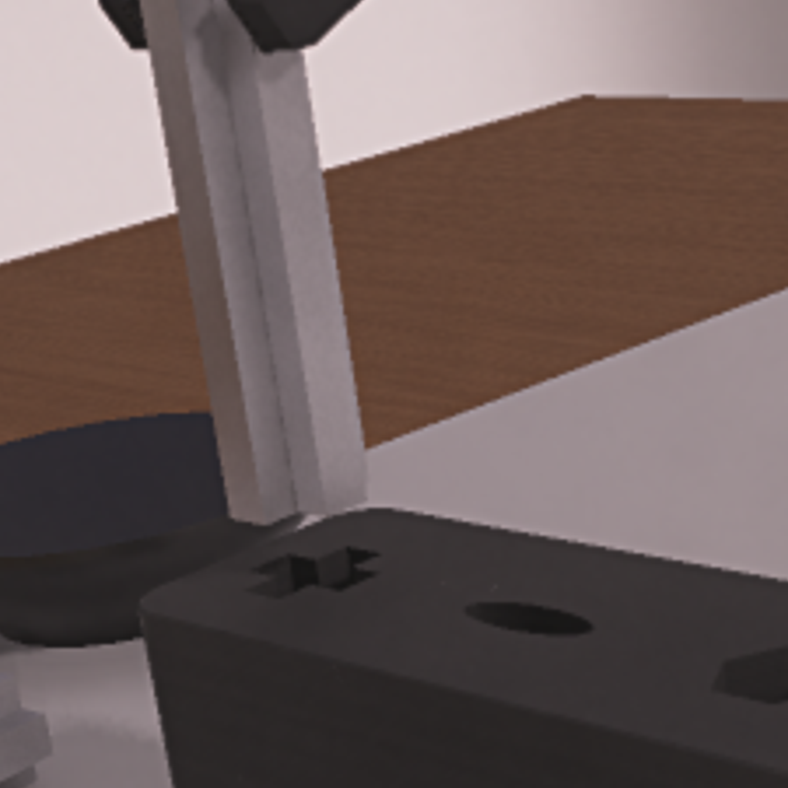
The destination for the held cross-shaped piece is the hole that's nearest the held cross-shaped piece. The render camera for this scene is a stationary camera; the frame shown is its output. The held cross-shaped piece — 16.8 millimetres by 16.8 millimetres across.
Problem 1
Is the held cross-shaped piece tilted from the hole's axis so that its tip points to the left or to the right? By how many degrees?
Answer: 0°
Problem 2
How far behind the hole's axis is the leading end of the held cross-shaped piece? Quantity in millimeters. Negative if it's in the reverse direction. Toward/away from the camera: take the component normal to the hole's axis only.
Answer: 0.0
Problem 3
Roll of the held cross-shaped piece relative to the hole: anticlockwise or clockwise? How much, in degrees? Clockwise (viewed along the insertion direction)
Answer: 0°
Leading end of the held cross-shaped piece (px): (300, 500)
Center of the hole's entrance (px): (313, 572)
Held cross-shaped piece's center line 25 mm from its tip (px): (267, 296)
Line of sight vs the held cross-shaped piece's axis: 73°
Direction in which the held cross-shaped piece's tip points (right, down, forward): [0.13, 0.92, 0.36]
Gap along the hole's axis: 9.2 mm
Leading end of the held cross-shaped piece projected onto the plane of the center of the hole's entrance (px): (312, 572)
